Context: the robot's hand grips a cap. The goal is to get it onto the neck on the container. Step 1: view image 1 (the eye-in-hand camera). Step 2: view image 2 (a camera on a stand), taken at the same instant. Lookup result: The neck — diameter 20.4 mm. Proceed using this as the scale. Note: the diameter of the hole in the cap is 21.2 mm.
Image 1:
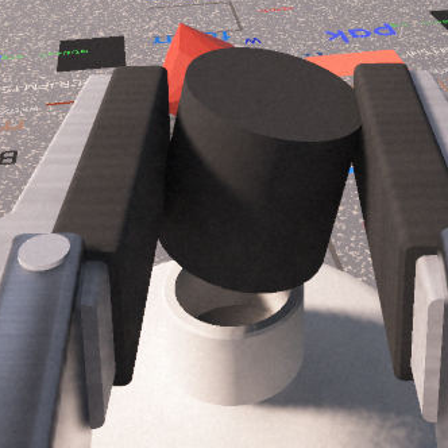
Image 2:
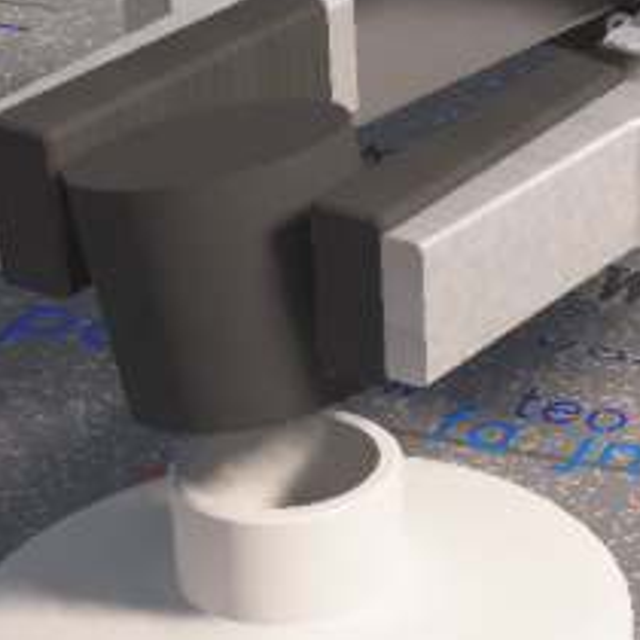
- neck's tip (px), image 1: (233, 283)
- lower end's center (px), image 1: (240, 232)
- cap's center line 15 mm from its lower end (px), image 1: (263, 139)
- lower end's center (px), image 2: (269, 377)
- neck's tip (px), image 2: (286, 460)
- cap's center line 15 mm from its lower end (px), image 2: (229, 223)
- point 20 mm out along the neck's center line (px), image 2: (273, 265)
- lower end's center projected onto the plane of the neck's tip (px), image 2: (275, 457)
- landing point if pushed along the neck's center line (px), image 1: (241, 283)
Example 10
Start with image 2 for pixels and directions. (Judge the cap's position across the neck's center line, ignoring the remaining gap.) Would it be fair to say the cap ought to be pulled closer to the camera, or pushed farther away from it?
pulled
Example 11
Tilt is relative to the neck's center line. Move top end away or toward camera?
toward
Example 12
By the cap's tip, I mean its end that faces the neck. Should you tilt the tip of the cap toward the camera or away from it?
away
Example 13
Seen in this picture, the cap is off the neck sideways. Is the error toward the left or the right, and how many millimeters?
Toward the left, 1.0 mm
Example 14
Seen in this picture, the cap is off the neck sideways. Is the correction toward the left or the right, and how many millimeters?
Toward the right, 1.0 mm
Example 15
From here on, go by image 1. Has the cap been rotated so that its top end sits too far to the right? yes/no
yes
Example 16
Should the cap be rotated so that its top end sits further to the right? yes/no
no
